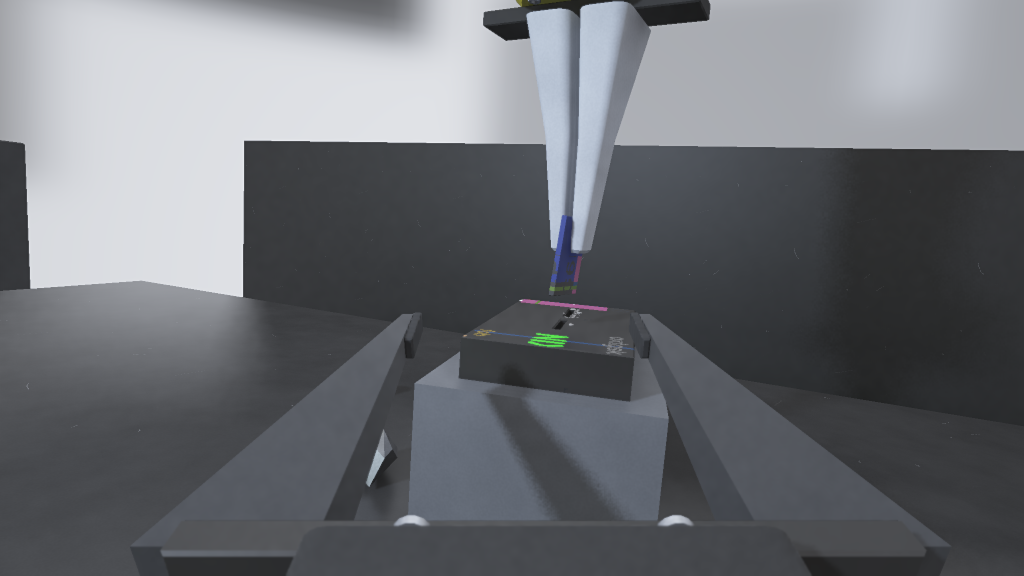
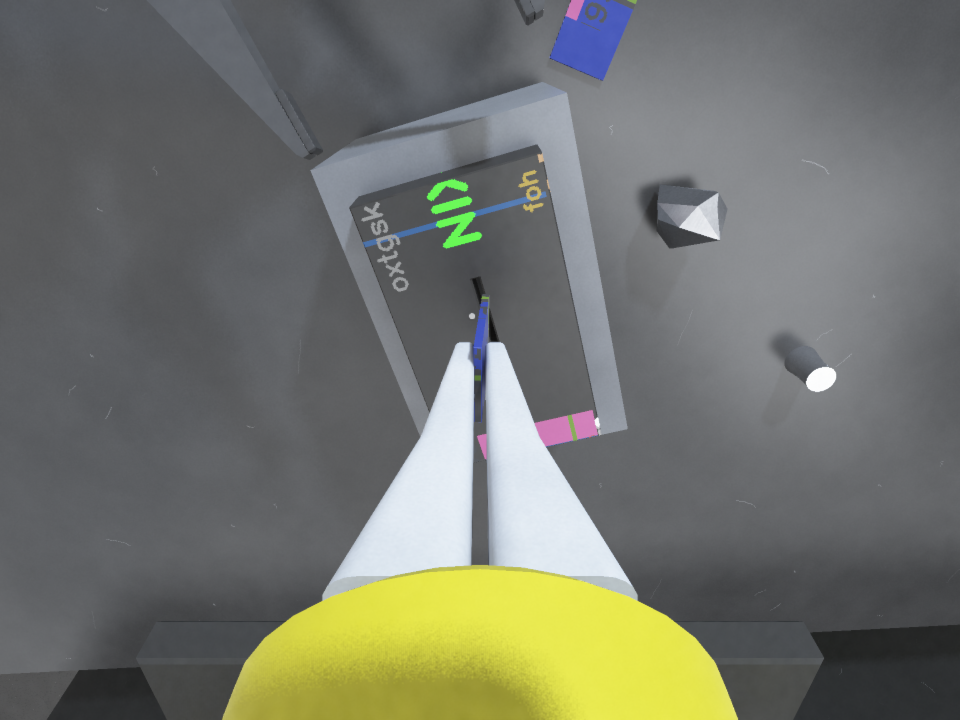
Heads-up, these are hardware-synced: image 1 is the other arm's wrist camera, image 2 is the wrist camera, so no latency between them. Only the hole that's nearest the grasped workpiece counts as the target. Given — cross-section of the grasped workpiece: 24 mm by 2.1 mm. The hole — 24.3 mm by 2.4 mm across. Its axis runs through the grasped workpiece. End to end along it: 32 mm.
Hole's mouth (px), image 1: (560, 323)
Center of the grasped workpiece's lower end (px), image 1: (562, 294)
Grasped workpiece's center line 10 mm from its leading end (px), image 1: (566, 270)
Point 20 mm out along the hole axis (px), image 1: (564, 276)
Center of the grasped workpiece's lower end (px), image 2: (485, 328)
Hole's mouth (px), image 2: (485, 312)
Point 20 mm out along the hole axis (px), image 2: (486, 339)
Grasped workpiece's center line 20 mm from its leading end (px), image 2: (481, 362)
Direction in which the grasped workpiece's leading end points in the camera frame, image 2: [0.07, -0.53, 0.85]
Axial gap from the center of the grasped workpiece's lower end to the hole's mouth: 12.5 mm
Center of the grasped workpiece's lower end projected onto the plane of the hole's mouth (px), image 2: (485, 312)
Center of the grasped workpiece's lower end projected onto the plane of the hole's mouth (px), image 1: (560, 323)

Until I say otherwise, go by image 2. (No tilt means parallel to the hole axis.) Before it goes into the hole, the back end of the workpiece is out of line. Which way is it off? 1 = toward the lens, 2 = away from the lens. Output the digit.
2

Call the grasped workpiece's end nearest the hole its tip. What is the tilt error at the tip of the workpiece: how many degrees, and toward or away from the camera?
2° toward the camera

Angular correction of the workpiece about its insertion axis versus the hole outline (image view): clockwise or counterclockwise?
counterclockwise

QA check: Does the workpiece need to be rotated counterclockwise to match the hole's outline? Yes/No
Yes
